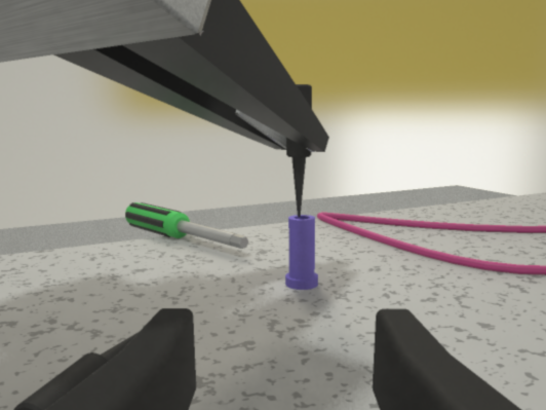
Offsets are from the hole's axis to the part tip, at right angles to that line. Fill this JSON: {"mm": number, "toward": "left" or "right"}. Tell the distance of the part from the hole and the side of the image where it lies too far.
{"mm": 1.6, "toward": "left"}

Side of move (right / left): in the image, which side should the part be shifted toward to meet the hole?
Right
